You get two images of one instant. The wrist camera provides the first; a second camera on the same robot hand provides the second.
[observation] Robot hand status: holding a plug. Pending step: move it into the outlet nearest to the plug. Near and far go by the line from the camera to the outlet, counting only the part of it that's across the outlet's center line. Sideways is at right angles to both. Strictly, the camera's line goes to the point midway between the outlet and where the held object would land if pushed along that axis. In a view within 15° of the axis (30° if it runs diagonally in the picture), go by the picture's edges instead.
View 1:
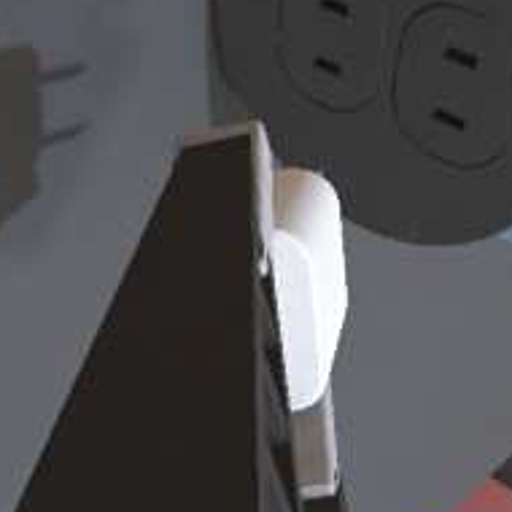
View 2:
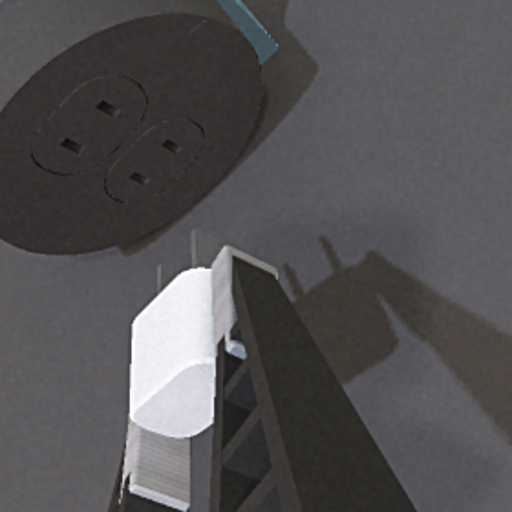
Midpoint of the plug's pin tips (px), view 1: (305, 208)
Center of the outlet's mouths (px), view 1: (453, 88)
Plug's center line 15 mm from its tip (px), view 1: (289, 248)
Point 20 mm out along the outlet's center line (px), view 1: (391, 131)
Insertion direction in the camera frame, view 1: [0.63, -0.45, 0.63]
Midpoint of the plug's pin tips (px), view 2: (187, 252)
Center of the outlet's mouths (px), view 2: (90, 128)
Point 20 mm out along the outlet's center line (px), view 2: (127, 188)
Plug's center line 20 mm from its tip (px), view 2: (189, 324)
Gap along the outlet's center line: 43 mm
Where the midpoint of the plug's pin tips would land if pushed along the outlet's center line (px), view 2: (101, 116)
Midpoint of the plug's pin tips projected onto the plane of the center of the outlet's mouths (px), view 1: (449, 106)

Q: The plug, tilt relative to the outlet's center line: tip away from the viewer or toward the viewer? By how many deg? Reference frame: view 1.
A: 28° away

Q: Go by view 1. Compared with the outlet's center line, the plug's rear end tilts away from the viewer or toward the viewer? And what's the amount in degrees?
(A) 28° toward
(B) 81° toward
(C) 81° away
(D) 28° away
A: A

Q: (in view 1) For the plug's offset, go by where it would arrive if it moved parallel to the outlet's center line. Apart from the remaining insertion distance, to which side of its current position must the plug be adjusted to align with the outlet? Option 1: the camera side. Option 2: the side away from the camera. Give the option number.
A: 1

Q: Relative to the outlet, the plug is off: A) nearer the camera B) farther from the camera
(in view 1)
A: B

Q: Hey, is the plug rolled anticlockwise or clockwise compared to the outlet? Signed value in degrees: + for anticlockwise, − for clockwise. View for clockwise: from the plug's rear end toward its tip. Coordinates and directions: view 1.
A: 15

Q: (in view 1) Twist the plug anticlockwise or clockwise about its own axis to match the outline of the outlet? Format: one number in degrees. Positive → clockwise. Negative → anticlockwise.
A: 15

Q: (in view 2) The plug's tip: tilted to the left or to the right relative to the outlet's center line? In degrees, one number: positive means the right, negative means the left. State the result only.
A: 22

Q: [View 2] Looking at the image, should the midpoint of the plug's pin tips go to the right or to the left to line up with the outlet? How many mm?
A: 4 mm left

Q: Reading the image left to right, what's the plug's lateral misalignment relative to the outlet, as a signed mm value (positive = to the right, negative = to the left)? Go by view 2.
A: +4 mm
